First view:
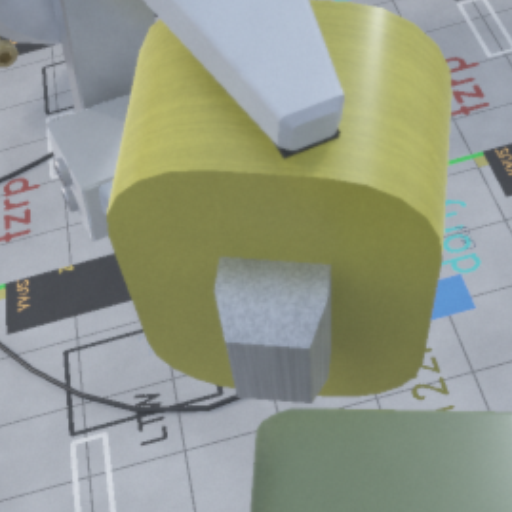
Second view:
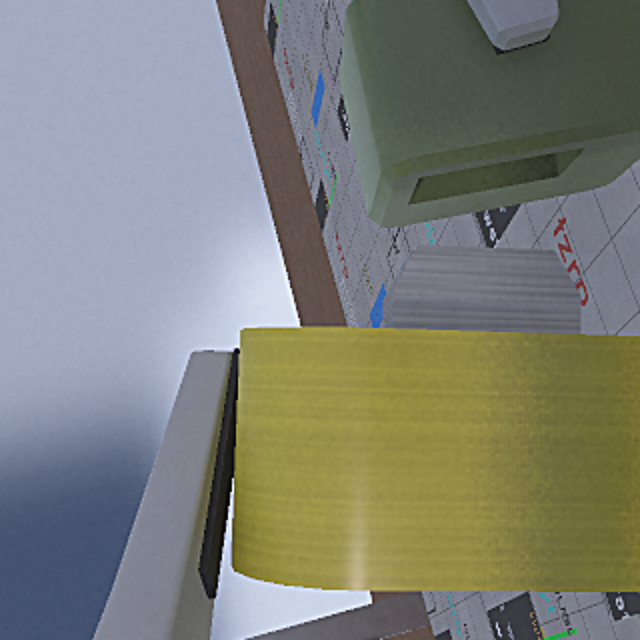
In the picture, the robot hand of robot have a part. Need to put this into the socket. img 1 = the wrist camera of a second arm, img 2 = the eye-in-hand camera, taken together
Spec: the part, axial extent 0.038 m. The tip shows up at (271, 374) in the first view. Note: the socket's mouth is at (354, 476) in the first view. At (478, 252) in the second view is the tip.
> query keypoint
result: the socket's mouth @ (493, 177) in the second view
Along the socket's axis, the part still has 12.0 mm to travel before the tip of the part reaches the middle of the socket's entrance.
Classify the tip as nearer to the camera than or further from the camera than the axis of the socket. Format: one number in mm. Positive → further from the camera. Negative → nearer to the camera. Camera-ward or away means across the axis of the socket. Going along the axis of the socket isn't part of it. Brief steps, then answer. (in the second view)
The second view: tip at (478, 252), socket at (493, 177)
The first view: tip at (271, 374), socket at (354, 476)
Let g be the gap along the axis, d the offset away from the second view's camera, and s the offset to the right in the second view
s ≈ -4.2 mm
In the second view it looks 8.9 mm out along the axis: 0.98 g + 0.22 d = 8.9
In the first view it looks -11.5 mm across the axis (right is positive): 0.97 d - 0.25 s = -11.5
Solving: g = 12.0 mm, d = -12.9 mm
Answer: -12.9

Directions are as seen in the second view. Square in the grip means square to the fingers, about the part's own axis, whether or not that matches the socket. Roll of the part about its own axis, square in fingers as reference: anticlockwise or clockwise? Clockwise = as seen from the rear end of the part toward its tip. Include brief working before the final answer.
Across its tip, its midline runs from (412, 250) to (543, 255)
Square in the fingers, that would run from (412, 251) to (545, 254)
So it's rolled about 6° clockwise
Answer: clockwise

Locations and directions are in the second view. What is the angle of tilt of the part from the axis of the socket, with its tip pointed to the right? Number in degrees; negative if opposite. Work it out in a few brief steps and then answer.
Tip at (478, 252)
30 mm back along its center line: (473, 492)
If it were straight, that would be at (532, 488)
The difference has a component of 58.3 px to the left
At about 8.1 px/mm, that's 58.3 / 8.1 = 7.2 mm
Its rear end leans asin(7.2 / 30) = 14° that way, so its tip points to the right
Answer: 14

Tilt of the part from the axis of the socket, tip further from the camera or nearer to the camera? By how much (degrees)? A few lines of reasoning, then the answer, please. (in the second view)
If it were straight, the part would be seen about 81° from end-on
It's seen about 83° from end-on
Its rear end leans 83 - 81 = 2° further from the camera, so its tip points nearer to the camera
Answer: 2° nearer
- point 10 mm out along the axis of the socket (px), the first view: (354, 418)
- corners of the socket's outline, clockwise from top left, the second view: (419, 177), (586, 147), (558, 176), (407, 205)
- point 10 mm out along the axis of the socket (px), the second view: (509, 245)
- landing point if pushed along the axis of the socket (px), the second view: (458, 163)
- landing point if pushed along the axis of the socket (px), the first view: (266, 444)
